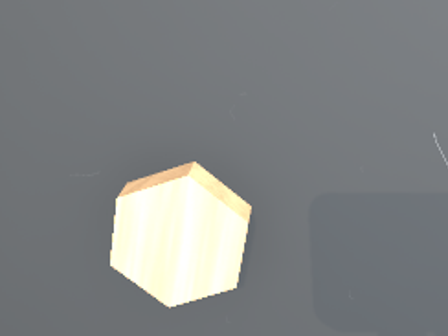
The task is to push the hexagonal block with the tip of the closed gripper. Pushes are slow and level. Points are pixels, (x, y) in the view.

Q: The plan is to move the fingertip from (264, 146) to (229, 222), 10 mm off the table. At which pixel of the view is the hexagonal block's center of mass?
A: (181, 235)

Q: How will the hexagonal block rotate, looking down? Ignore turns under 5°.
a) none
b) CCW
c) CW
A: c
